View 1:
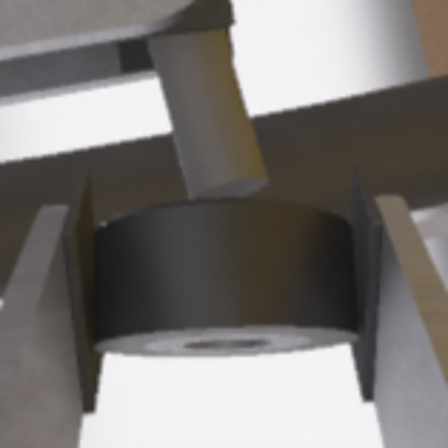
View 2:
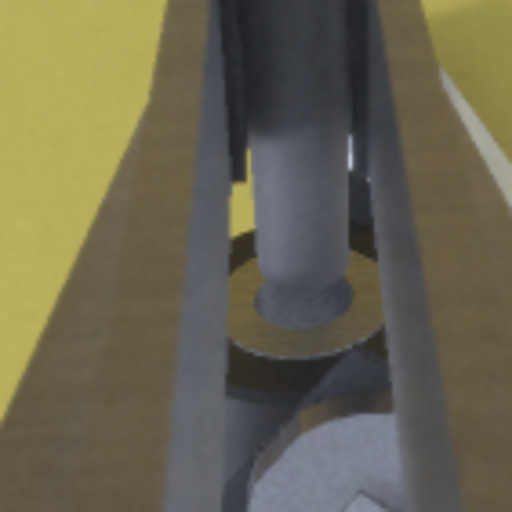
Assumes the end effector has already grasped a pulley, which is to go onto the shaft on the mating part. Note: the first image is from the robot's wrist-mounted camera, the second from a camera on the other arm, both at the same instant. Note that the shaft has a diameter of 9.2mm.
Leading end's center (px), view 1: x=223, y=228
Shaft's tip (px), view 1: x=229, y=191
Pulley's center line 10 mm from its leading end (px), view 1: x=226, y=315
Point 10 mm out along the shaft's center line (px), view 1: x=252, y=275
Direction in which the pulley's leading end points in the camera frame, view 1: [-0.05, -0.98, 0.22]
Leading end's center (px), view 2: x=304, y=297
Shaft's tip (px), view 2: x=303, y=256
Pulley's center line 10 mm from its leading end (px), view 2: x=310, y=377
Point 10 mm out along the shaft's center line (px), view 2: x=306, y=322
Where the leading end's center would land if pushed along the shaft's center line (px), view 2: x=303, y=270
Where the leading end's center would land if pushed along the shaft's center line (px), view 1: x=215, y=195

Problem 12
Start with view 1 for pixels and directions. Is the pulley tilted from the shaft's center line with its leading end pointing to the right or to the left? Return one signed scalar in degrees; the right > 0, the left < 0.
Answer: 13

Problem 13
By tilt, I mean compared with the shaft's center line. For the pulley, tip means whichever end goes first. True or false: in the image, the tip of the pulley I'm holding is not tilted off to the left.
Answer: True

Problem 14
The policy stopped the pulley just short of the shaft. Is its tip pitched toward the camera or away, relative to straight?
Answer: Its tip is pitched away from the camera.

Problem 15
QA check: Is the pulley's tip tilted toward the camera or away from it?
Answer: The tip is tilted 3° away from the camera.

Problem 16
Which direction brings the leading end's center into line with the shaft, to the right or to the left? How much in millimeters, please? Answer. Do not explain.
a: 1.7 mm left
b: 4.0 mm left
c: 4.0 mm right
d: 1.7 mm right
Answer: d

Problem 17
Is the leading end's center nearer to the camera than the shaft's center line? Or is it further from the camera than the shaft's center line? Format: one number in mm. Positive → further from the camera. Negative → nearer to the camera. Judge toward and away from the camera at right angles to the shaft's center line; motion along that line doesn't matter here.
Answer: 0.0

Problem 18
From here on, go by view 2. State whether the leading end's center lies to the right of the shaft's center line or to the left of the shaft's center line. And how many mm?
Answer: 0.1 mm left

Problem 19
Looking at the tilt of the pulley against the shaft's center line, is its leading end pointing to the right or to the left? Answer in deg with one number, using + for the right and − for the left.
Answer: -2

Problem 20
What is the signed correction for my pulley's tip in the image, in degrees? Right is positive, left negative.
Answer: 2°

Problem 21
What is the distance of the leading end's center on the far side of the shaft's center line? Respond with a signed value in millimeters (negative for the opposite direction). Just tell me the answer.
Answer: -1.7

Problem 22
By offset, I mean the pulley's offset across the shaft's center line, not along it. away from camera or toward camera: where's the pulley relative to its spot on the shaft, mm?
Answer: toward camera, 1.7 mm
